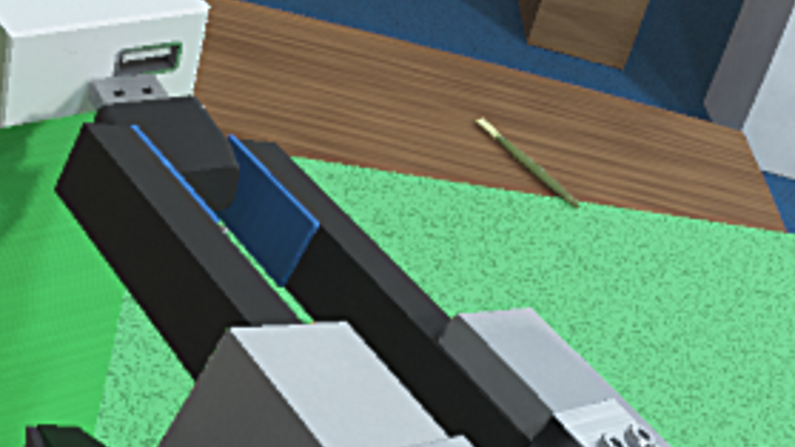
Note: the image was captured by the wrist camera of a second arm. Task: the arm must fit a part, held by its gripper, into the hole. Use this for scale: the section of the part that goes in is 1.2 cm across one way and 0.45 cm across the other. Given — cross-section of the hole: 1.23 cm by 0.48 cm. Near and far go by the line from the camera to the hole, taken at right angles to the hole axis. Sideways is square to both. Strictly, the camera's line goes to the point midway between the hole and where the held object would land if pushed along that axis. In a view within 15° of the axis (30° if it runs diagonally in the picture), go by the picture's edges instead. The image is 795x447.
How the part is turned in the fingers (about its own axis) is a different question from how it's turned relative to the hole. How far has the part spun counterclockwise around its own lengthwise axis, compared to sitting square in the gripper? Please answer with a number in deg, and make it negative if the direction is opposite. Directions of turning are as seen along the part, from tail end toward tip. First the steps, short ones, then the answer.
Across its tip, its midline runs from (89, 89) to (152, 83)
Square in the fingers, that would run from (91, 79) to (149, 92)
So it's rolled about 19° counterclockwise
=> 19
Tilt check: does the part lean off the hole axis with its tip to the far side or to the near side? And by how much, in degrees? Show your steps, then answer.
If it were straight, the part would be seen about 44° from end-on
It's seen about 38° from end-on
Its tail end leans 44 - 38 = 6° to the near side, so its tip points to the far side
=> 6° to the far side
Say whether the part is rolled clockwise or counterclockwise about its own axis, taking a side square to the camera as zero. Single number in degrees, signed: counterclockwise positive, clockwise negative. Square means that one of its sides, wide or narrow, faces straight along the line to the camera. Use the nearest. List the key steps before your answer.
Across its tip, its midline runs from (89, 89) to (152, 83)
Square to the camera, that would run from (92, 104) to (149, 67)
So it's rolled about 33° clockwise
=> -33
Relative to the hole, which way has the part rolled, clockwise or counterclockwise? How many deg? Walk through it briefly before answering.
Across its tip, its midline runs from (89, 89) to (152, 83)
Matched to the hole, that would run from (89, 88) to (152, 83)
So it's rolled about 2° counterclockwise
=> 2° counterclockwise
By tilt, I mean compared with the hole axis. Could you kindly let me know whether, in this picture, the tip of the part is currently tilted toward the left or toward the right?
The tip is tilted toward the right.
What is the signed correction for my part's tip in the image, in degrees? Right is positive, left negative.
-6°
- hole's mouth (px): (148, 60)
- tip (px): (121, 86)
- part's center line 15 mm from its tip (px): (150, 132)
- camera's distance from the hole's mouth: 19.5 cm
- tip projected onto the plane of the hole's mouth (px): (117, 82)
